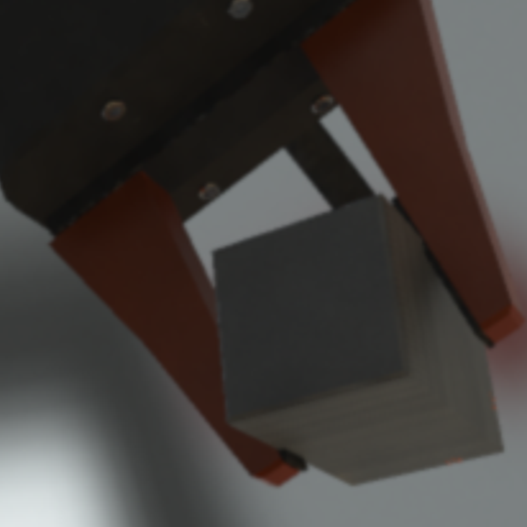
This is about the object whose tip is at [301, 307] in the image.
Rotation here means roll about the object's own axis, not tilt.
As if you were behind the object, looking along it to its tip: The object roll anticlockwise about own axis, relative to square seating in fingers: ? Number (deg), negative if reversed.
20
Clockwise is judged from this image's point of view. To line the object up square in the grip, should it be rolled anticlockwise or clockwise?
Anticlockwise
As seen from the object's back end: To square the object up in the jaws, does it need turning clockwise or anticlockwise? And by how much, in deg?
20 deg clockwise
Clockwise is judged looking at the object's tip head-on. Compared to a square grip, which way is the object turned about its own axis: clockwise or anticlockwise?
Clockwise
